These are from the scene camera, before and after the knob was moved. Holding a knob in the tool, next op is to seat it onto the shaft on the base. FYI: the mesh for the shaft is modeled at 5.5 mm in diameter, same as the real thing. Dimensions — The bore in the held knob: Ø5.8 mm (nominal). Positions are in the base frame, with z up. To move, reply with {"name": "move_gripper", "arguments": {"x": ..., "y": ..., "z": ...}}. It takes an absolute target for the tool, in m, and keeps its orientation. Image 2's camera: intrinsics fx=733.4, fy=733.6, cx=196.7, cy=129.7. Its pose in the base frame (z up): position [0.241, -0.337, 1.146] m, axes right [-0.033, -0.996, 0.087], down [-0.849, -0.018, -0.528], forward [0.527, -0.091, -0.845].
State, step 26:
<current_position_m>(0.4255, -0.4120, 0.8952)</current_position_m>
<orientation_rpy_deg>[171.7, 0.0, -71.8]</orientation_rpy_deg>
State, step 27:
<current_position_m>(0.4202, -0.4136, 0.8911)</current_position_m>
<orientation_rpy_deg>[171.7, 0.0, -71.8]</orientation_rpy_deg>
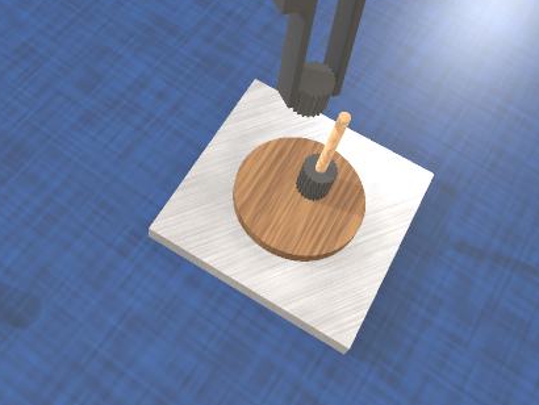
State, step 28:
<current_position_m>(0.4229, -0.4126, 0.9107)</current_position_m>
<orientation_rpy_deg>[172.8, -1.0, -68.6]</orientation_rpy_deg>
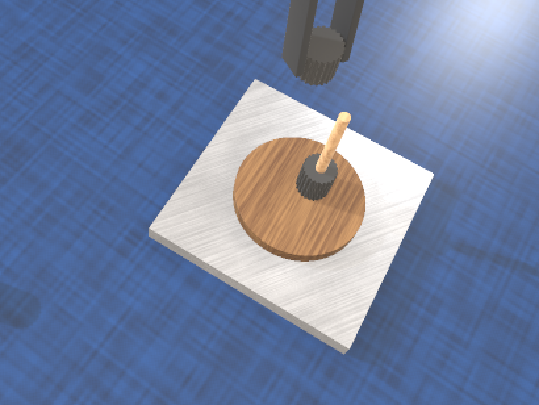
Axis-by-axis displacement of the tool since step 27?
(0.0027, 0.0010, 0.0196)

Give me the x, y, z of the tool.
(0.4229, -0.4126, 0.9107)
